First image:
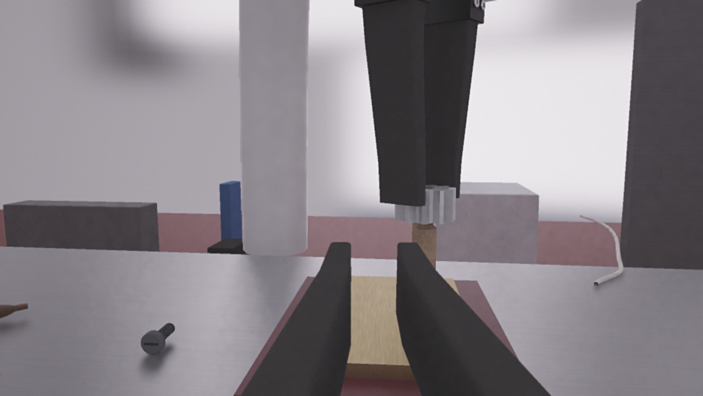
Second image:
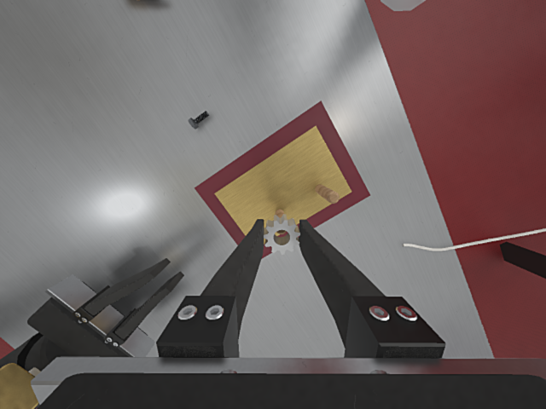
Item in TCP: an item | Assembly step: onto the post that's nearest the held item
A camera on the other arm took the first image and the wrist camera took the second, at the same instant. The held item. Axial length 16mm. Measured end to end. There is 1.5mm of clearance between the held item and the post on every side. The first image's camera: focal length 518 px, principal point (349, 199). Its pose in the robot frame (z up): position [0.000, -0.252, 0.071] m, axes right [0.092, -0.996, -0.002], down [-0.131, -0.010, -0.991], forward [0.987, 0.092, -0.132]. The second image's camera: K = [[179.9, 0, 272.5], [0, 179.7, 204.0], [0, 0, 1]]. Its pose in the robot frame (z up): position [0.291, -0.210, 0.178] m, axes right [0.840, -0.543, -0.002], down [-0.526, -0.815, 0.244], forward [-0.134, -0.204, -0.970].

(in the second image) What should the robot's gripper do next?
It's lined up and straight, so guide it straight on.
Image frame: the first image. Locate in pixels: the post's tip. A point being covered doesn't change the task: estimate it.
(426, 224)
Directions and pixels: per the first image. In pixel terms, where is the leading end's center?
(424, 219)
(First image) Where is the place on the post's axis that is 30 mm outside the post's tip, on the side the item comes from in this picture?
(427, 165)
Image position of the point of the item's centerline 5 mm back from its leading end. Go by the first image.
(424, 209)
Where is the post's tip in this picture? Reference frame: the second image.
(281, 229)
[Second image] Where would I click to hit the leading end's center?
(280, 230)
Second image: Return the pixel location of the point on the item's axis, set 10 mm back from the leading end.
(281, 234)
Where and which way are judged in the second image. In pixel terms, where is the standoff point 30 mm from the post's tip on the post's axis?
(283, 244)
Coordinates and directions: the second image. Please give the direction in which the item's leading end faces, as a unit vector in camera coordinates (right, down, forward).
[0.00, -0.24, 0.97]
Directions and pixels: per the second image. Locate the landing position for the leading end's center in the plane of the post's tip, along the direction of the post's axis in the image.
(280, 229)
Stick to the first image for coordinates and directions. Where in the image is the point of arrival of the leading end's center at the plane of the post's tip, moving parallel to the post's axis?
(424, 224)
